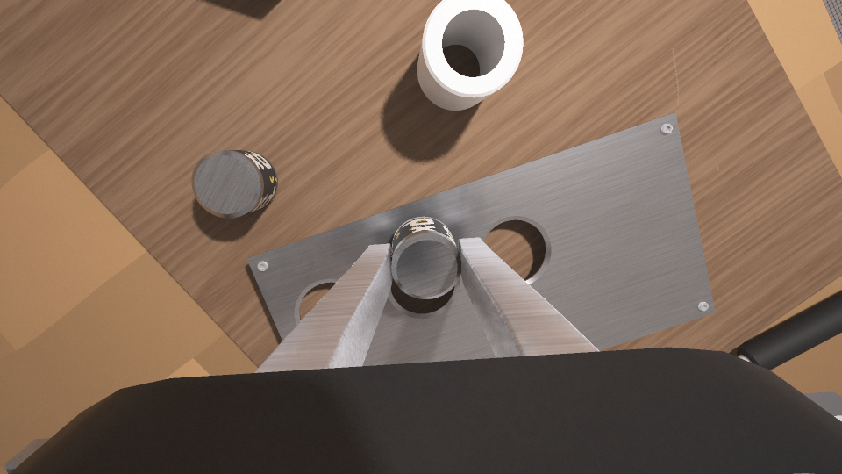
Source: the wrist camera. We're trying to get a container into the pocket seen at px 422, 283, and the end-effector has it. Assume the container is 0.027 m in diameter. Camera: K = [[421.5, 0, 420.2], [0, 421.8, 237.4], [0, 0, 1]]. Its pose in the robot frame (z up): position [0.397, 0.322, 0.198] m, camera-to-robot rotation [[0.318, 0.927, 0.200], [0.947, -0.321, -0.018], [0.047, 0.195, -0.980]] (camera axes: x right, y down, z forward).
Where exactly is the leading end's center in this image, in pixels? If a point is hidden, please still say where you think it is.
(422,245)
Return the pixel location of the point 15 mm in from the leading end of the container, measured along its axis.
(424,256)
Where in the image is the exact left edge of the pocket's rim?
(390,290)
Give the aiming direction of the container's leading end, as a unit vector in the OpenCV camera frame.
[-0.06, -0.30, 0.95]
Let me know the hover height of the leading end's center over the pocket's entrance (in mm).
5.1
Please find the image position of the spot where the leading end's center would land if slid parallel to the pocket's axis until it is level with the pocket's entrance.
(422,242)
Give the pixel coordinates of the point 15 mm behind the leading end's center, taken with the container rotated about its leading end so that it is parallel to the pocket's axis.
(424,253)
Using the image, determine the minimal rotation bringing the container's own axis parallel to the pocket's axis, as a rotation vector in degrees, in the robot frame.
[-1, -6, 0]
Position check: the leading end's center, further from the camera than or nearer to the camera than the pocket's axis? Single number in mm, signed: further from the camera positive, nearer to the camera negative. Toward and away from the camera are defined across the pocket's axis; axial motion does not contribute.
-18.9
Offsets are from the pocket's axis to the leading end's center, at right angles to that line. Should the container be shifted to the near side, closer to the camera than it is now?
No
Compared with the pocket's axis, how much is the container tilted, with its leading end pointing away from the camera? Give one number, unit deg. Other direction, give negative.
-6
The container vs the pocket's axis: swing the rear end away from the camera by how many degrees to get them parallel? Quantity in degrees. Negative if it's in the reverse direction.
-6
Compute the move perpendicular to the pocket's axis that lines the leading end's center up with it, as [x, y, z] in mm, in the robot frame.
[18.3, -5.8, 0.0]
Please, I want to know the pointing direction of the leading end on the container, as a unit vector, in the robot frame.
[-0.10, 0.03, -0.99]
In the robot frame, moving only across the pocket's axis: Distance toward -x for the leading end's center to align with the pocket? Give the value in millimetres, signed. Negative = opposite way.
-18.3
